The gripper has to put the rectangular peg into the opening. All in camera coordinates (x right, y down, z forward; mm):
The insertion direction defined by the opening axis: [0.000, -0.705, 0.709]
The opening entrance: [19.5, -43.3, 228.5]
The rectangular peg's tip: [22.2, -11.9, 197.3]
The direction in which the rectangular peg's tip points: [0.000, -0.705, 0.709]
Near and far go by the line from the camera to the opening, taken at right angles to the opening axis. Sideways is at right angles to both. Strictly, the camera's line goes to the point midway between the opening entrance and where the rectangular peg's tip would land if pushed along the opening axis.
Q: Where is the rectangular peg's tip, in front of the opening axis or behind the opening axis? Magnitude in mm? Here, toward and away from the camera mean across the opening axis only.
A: behind, 0.7 mm

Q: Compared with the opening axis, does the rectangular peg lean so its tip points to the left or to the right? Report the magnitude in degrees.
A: 0°

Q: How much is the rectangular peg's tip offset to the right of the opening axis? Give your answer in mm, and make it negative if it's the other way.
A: 2.6
